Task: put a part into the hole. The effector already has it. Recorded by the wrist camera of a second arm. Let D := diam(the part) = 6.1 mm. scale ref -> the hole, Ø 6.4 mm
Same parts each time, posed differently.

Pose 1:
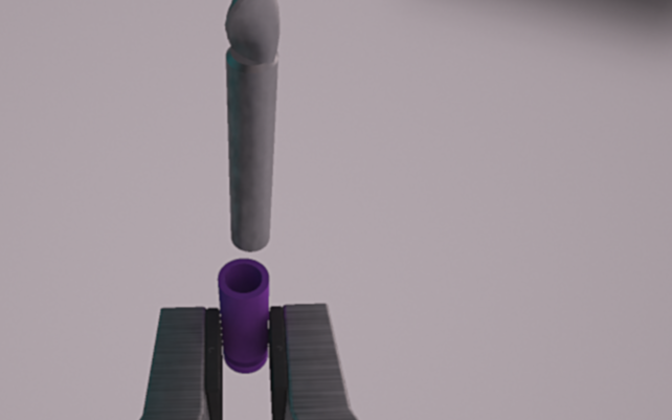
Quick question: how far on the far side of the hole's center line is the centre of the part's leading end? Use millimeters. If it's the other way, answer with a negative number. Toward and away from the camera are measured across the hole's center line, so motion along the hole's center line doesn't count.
-0.1
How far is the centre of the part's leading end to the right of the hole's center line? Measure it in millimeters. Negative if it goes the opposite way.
+1.2
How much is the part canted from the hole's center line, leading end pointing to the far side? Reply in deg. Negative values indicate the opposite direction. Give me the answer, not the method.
+3
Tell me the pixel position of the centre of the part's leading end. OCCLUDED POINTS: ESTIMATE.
(250, 238)
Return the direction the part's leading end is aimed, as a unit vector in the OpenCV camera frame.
[-0.01, 0.55, 0.84]

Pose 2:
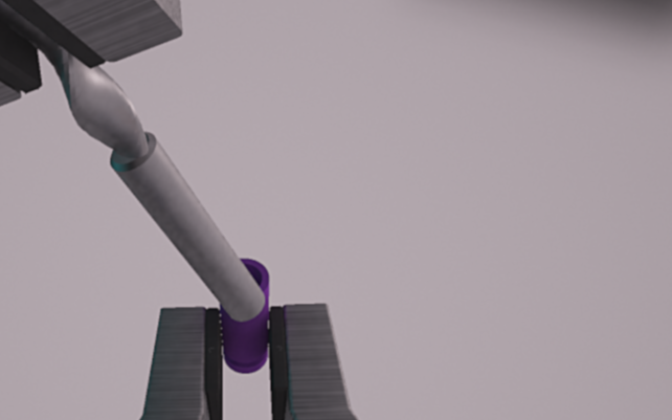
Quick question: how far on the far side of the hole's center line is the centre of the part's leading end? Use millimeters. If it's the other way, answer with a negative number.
-10.2
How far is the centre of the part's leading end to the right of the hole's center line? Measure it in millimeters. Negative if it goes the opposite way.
+0.6
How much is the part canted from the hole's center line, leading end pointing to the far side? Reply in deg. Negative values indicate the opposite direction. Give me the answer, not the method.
+1
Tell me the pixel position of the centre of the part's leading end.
(247, 305)
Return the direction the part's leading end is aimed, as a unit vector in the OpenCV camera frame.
[0.38, 0.53, 0.76]
